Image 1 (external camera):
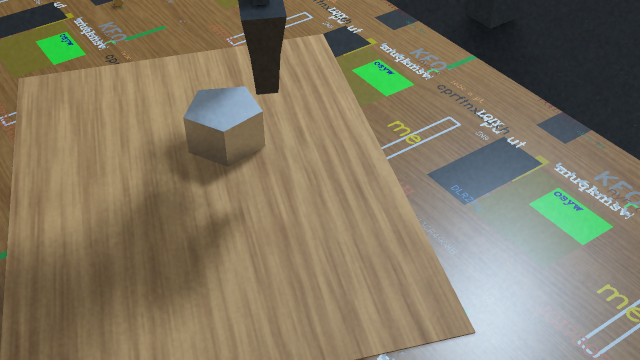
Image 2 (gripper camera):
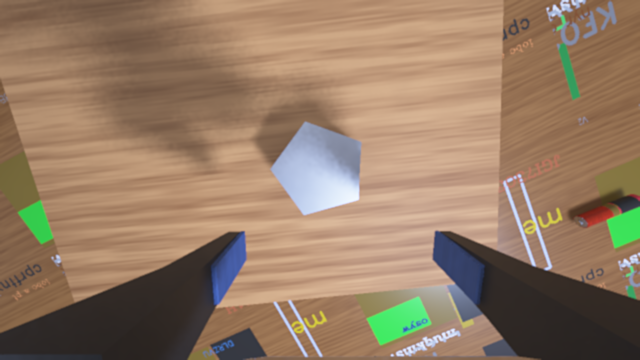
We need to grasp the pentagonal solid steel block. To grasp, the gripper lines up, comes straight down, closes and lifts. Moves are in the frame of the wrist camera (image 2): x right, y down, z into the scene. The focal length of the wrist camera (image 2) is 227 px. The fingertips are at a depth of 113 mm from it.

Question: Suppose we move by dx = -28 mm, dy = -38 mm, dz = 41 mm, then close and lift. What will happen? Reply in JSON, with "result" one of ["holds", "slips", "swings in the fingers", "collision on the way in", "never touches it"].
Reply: {"result": "holds"}

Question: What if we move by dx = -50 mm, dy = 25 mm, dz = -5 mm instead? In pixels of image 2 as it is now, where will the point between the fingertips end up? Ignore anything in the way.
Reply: (234, 301)

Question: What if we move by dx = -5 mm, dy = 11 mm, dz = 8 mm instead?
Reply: (329, 262)

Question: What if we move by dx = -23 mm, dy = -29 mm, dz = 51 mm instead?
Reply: (301, 184)

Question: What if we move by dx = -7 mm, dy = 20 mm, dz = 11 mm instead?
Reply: (325, 276)

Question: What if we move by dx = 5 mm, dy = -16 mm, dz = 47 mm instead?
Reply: (340, 203)

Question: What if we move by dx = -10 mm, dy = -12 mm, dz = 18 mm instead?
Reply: (319, 215)

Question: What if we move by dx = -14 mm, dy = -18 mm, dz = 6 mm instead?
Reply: (311, 206)

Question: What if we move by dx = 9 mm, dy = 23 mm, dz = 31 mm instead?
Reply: (350, 267)
